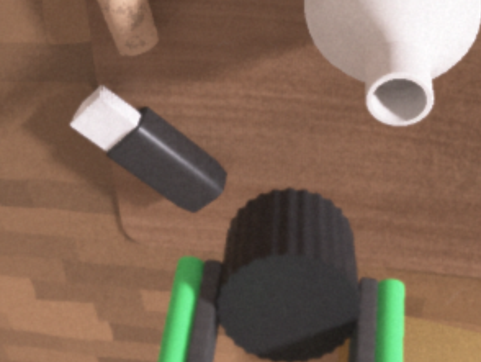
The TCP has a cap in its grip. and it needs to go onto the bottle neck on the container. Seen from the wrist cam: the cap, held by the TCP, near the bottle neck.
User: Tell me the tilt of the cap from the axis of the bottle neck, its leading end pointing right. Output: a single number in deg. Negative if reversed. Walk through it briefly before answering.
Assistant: Leading end at (290, 242)
10 mm back along its center line: (289, 285)
If it were straight, that would be at (284, 297)
The difference has a component of 5.3 px right
At about 7.3 px/mm, that's 5.3 / 7.3 = 0.7 mm
Its tail end leans asin(0.7 / 10) = 4° that way, so its leading end points left
Final answer: -4
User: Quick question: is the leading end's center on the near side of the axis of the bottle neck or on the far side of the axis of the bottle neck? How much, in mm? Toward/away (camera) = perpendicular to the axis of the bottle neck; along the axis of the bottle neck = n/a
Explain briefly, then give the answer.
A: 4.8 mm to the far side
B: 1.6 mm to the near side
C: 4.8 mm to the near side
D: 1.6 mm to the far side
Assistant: Leading end at (290, 242), bottle neck at (399, 100)
Gap along the axis ≈ 41.5 mm
Pushed straight on, it lands at (307, 78)
Its miss has a component of 20.1 px to the near side
Scale that way ≈ 4.17 px/mm
Offset = 20.1 / 4.17 = 4.8 mm
Final answer: C
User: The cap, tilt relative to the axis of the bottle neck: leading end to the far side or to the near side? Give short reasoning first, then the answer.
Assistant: If it were straight, the cap would be seen about 49° from end-on
It's seen about 35° from end-on
Its tail end leans 49 - 35 = 14° to the near side, so its leading end points to the far side
Final answer: Far side
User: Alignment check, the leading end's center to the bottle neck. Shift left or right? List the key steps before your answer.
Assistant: Leading end at (290, 242), bottle neck at (399, 100)
Gap along the axis ≈ 41.5 mm
Pushed straight on, it lands at (307, 78)
Its miss has a component of 92.9 px left
Scale that way ≈ 5.27 px/mm
Offset = 92.9 / 5.27 = 17.6 mm
Final answer: Right
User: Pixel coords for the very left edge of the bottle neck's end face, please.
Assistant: (365, 99)
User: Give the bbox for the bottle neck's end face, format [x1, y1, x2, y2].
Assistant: [365, 73, 433, 126]
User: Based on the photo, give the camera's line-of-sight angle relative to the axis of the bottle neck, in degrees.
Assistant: 37°
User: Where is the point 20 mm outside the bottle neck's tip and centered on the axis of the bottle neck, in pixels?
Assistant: (403, 170)
